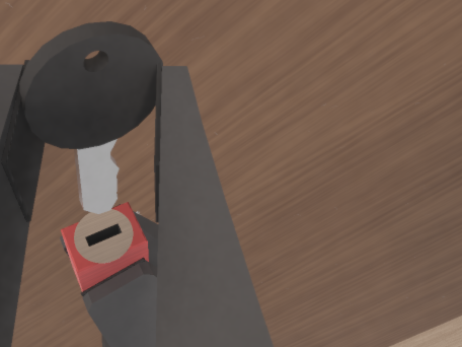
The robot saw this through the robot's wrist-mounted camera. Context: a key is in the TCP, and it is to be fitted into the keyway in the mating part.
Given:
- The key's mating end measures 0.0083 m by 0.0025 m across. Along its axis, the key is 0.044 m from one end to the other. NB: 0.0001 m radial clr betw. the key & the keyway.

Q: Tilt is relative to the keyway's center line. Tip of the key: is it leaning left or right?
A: Left.
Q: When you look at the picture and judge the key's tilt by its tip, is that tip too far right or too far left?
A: The tip is too far left.
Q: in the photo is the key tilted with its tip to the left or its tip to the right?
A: left
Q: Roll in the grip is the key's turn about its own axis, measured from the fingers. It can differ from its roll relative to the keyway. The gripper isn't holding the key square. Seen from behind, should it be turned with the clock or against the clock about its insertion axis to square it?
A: It should be turned with the clock.
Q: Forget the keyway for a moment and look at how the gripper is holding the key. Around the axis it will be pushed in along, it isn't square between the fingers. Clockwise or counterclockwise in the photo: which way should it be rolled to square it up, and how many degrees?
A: clockwise, 25.0 degrees
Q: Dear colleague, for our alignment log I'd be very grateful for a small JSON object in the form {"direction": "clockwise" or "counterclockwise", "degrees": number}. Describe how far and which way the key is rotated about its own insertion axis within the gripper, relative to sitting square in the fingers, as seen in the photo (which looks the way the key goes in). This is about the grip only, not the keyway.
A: {"direction": "counterclockwise", "degrees": 25.0}
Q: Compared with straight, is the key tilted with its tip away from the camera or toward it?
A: It's tilted with its tip toward the camera.
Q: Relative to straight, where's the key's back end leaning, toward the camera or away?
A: It's leaning away from the camera.
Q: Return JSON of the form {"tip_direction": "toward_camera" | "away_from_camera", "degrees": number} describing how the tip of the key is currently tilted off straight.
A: {"tip_direction": "toward_camera", "degrees": 7.0}
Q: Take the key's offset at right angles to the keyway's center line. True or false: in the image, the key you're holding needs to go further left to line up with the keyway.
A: True
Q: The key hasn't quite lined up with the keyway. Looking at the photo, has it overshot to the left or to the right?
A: It has overshot to the right.
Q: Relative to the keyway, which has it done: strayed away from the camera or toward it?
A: toward
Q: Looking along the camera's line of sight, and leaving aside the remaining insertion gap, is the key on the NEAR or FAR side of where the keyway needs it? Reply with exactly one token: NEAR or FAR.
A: NEAR
